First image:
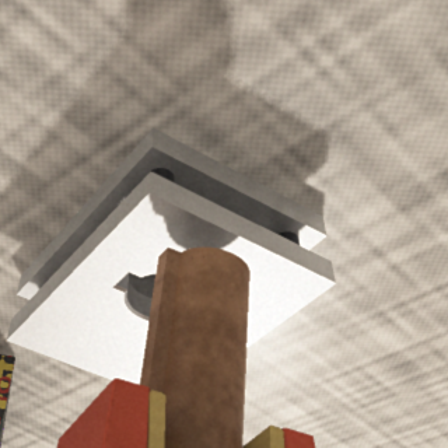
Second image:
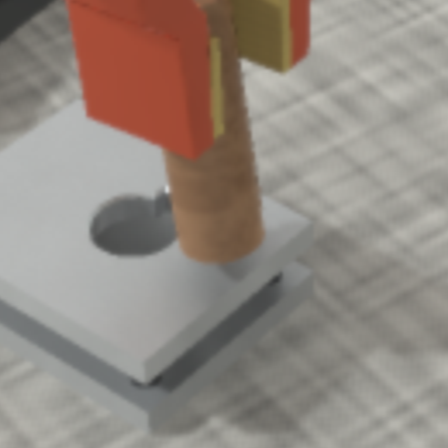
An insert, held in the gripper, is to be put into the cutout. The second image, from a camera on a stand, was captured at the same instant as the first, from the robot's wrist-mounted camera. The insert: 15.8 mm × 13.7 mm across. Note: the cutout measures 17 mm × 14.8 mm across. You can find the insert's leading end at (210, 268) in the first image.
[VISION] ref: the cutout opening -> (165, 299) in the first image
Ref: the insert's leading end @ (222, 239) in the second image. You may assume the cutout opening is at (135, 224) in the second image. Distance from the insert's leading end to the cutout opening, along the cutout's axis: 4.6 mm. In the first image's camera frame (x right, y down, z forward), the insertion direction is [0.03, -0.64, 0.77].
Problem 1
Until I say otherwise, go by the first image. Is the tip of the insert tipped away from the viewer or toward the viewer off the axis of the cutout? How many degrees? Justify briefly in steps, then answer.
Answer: If it were straight, the insert would be seen about 52° from end-on
It's seen about 58° from end-on
Its rear end leans 58 - 52 = 6° away from the viewer, so its tip points toward the viewer
Final answer: 6 degrees toward
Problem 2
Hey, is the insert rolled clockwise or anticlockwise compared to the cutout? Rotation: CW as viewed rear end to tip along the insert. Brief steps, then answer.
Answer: Across its tip, its midline runs from (169, 252) to (250, 284)
Matched to the cutout, that would run from (171, 250) to (247, 286)
So it's rolled about 7° anticlockwise
Final answer: Anticlockwise
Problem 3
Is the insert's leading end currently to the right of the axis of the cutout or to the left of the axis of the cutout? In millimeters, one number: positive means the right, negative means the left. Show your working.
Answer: Tip at (210, 268), cutout at (165, 299)
Gap along the axis ≈ 4.6 mm
Pushed straight in, it lands at (209, 247)
Its miss has a component of 43.7 px to the right
Scale that way ≈ 5.51 px/mm
Offset = 43.7 / 5.51 = 7.9 mm
Final answer: 7.9
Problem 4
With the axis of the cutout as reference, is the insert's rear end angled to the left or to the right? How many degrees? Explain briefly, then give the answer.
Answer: Tip at (210, 268)
20 mm back along its center line: (199, 383)
If it were straight, that would be at (213, 377)
The difference has a component of 13.2 px to the left
At about 6.69 px/mm, that's 13.2 / 6.69 = 2.0 mm
Its rear end leans asin(2.0 / 20) = 6° that way, so its tip points to the right
Final answer: 6 degrees left
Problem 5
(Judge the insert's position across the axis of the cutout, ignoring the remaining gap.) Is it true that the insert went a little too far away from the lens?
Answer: No
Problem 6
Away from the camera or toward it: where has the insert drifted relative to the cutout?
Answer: Toward it
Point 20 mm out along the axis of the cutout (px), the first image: (162, 400)
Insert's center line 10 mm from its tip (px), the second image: (213, 187)
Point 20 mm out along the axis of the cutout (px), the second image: (127, 128)
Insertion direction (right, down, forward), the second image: [-0.04, 0.80, 0.60]
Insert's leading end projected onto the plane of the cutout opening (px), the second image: (223, 260)
